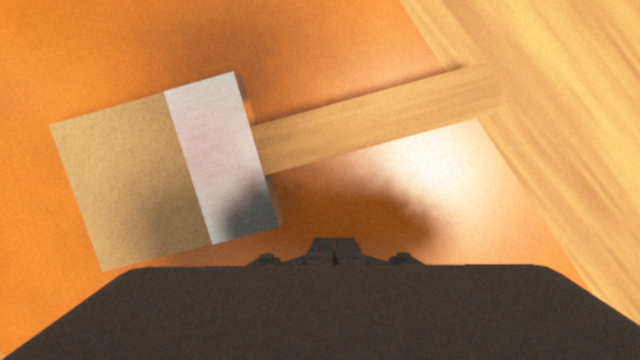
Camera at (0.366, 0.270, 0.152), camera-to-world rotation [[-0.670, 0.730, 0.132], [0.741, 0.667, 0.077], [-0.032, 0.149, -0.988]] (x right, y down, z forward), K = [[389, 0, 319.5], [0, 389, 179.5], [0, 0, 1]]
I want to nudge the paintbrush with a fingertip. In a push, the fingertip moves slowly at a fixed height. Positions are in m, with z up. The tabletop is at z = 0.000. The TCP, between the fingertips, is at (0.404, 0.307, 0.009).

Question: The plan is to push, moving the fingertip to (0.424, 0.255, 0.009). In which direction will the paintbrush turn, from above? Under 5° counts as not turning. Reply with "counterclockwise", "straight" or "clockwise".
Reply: clockwise
